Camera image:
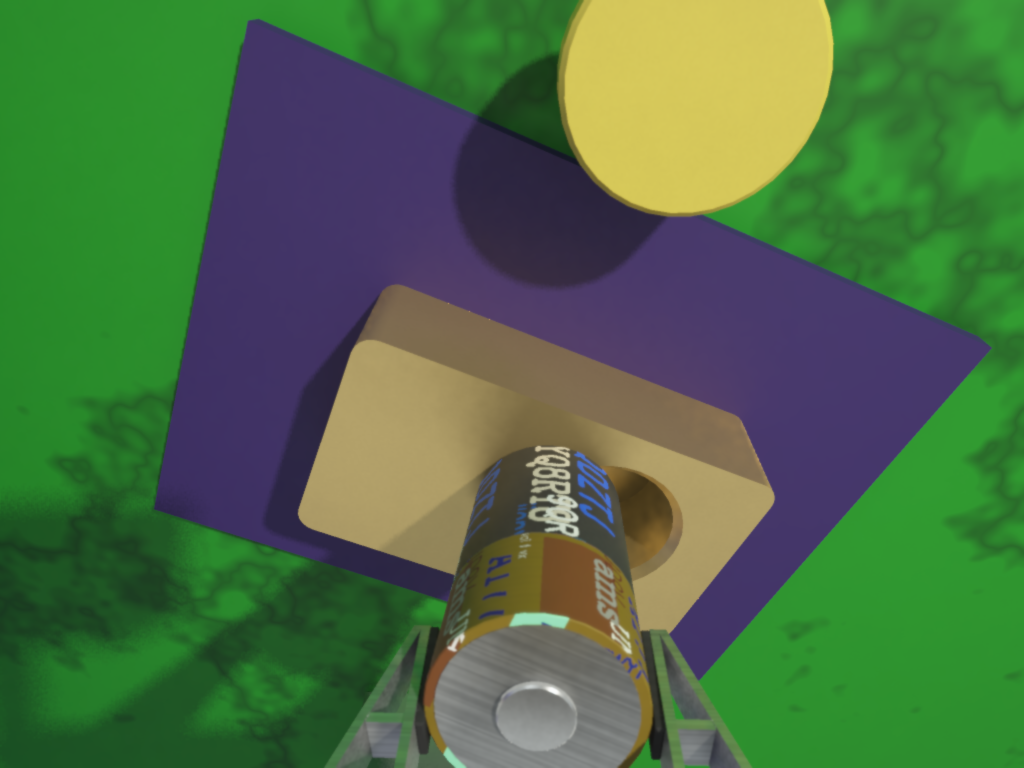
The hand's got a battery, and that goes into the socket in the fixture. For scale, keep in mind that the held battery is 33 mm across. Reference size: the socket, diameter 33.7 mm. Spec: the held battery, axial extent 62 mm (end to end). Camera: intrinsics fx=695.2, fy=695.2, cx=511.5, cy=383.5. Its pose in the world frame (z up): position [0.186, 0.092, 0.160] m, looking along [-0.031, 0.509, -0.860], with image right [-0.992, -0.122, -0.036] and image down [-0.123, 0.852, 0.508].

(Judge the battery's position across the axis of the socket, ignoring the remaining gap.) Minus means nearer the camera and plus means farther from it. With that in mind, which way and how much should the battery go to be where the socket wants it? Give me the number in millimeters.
+9 mm
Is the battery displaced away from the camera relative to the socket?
No
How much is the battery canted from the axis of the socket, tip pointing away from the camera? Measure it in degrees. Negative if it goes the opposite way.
+13.3
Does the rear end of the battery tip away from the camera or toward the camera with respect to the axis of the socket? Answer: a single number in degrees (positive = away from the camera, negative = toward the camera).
-13.3
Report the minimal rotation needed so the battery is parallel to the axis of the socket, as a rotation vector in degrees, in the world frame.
[-13, -4, 0]
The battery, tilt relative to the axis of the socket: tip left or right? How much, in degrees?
0.9 degrees right
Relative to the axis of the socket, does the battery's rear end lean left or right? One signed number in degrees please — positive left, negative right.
+0.9
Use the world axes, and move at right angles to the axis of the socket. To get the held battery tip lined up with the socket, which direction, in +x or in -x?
-x
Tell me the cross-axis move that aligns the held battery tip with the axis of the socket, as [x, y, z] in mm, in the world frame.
[-14.3, 6.5, 0.0]
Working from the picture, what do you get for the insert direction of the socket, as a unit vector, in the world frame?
[0.00, 0.00, -1.00]
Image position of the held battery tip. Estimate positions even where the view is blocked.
(546, 512)
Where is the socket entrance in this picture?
(602, 529)
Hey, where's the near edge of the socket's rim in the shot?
(600, 473)
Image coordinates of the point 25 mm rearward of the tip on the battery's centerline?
(543, 573)
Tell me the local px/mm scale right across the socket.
4.2
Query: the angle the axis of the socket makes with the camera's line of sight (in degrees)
42.6
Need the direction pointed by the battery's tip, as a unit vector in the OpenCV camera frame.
[0.07, -0.30, 0.95]
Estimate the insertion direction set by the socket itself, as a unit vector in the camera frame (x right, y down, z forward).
[0.04, -0.51, 0.86]
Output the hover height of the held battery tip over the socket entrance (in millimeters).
4
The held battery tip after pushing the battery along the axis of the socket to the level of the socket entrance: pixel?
(546, 501)
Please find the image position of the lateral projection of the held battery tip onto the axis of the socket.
(603, 540)
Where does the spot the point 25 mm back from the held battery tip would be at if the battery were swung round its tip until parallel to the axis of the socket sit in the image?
(547, 597)
